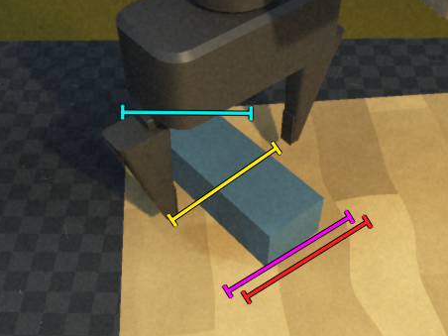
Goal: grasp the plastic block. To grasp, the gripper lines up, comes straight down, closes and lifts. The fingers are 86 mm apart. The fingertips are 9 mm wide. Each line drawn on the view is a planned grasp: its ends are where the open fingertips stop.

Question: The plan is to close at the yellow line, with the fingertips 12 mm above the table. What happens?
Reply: It's held firmly, and lifts cleanly.
